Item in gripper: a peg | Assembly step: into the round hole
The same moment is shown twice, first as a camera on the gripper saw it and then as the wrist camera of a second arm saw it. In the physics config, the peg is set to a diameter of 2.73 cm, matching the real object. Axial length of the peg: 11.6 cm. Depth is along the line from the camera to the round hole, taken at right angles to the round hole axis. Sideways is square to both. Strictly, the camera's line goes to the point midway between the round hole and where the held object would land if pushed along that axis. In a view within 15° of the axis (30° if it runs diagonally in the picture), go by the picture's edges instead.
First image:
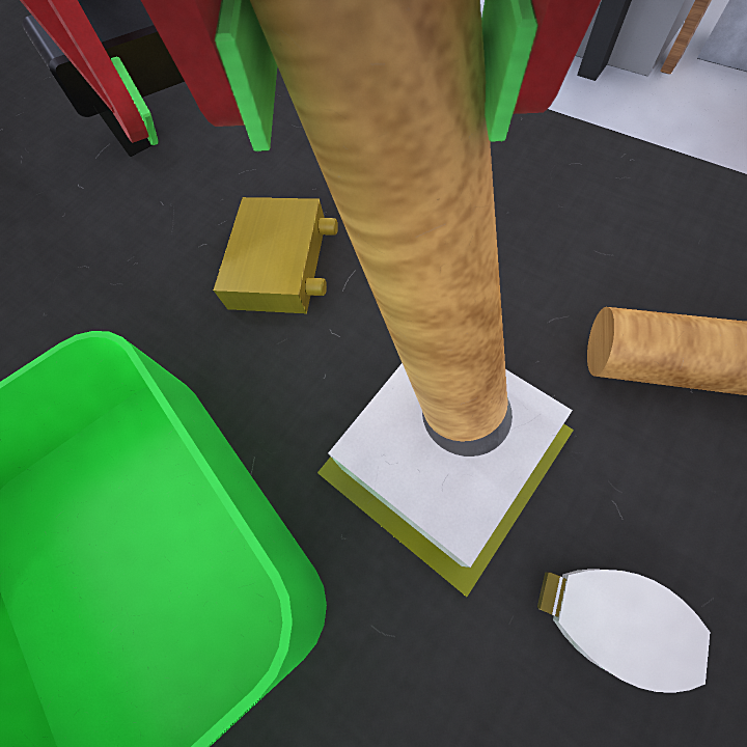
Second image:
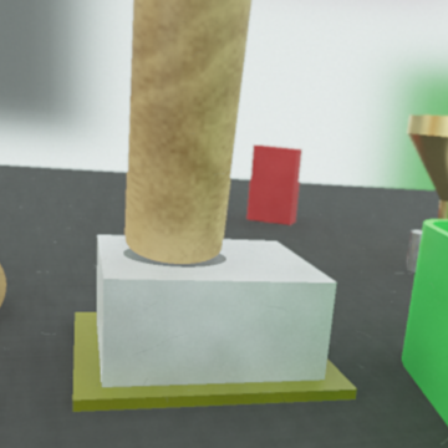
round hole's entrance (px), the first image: [466, 412]
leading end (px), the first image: [464, 402]
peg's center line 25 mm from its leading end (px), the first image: [453, 359]
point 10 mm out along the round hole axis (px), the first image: [470, 402]
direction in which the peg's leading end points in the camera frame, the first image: [0.28, 0.53, 0.80]
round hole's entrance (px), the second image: [175, 255]
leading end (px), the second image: [174, 241]
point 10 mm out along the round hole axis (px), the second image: [177, 220]
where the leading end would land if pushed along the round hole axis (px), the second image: [173, 256]
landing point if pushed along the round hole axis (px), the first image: [462, 407]
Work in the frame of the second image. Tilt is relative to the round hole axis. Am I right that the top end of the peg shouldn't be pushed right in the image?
Yes
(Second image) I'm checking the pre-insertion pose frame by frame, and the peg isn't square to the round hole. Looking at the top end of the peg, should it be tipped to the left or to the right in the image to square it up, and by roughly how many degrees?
To the left, about 2°
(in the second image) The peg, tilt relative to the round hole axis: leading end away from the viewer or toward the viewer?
away
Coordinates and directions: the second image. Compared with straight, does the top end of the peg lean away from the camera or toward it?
toward
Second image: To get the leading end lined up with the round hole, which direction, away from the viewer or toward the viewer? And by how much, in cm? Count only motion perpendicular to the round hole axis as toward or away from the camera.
away, 0.22 cm
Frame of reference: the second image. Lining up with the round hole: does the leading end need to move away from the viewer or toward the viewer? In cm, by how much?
away, 0.22 cm
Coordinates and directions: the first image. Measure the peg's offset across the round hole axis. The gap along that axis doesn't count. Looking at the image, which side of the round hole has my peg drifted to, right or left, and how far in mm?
Left, 1.8 mm
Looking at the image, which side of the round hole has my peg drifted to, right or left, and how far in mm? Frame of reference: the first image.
Left, 1.8 mm
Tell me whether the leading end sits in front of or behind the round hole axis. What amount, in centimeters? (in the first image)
behind, 0.14 cm
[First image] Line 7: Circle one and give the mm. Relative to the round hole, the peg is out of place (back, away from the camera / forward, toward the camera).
Back, away from the camera, 1.4 mm
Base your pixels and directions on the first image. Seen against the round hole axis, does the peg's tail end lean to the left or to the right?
left
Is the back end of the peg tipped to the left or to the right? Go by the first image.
left
